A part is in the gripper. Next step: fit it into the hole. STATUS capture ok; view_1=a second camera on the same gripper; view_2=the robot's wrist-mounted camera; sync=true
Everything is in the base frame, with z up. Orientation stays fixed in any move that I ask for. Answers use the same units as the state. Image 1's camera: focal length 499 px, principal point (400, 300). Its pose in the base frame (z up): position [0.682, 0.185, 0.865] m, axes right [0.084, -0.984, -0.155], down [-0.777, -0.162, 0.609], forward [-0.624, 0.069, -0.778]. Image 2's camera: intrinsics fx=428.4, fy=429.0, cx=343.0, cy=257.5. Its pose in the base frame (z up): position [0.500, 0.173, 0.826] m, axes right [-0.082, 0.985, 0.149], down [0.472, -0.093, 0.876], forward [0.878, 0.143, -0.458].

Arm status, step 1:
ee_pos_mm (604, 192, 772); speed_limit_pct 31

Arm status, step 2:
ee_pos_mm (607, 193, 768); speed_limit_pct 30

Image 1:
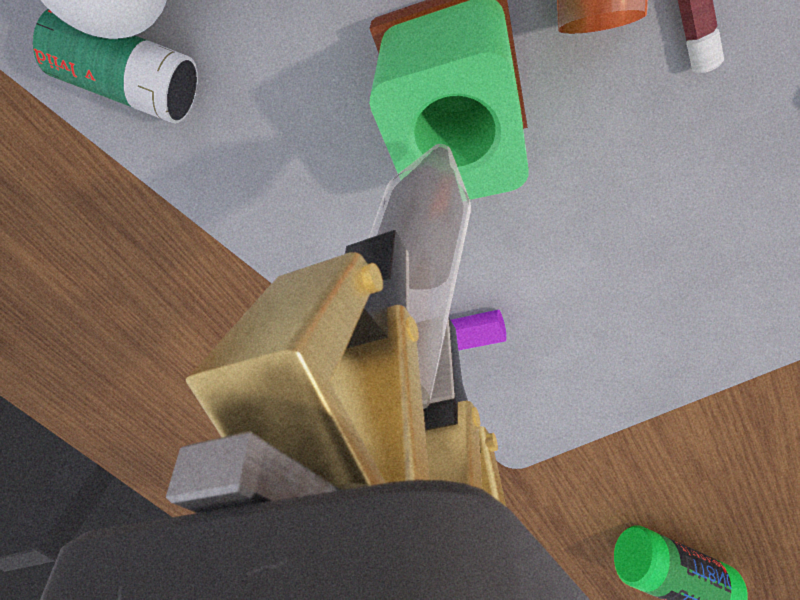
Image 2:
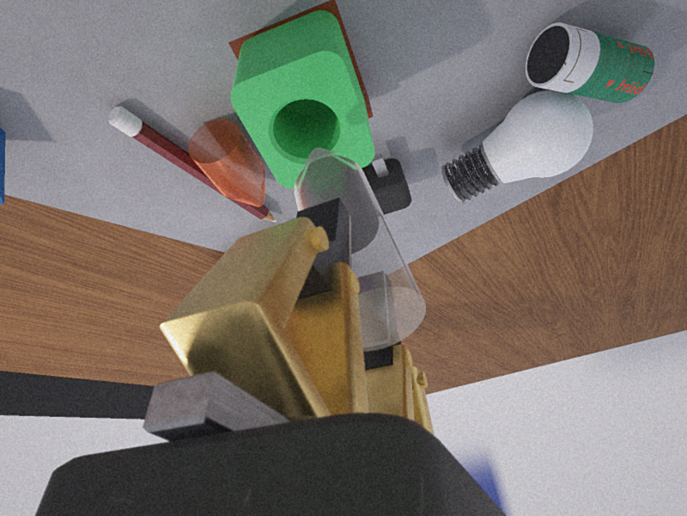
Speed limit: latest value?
30%

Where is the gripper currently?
(607, 193, 768)

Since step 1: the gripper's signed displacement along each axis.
(3, 1, -4)
